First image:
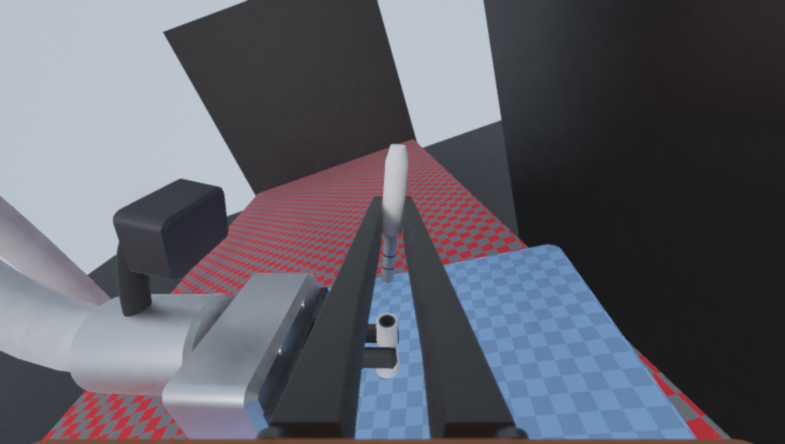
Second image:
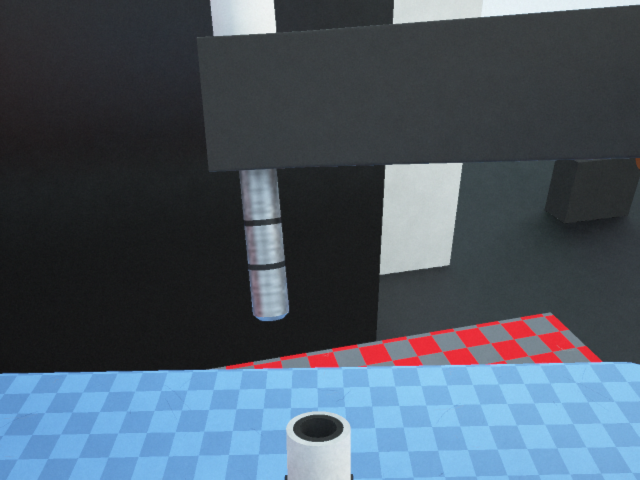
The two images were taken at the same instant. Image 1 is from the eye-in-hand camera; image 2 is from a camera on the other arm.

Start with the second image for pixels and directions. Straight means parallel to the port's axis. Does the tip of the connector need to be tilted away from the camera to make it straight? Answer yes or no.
yes
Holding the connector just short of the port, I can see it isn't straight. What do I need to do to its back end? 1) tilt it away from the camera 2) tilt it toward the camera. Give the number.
2
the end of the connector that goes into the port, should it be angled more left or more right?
left
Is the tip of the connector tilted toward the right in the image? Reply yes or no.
yes
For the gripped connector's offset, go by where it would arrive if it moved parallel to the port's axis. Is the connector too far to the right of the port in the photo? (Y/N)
N
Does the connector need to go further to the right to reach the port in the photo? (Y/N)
Y
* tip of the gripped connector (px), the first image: (387, 280)
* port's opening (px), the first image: (387, 321)
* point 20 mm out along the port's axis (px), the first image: (386, 293)
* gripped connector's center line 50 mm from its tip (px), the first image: (394, 193)
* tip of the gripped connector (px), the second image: (271, 317)
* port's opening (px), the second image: (318, 427)
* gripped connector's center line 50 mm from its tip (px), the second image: (244, 21)
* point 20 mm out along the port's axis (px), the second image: (316, 324)
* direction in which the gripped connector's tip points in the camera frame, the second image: [0.08, 0.99, 0.12]
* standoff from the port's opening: 0.0216 m
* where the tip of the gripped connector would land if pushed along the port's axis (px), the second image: (275, 430)
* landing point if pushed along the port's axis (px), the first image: (387, 310)
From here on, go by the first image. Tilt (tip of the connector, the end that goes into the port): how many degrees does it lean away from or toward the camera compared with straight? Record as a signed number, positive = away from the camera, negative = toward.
-3°
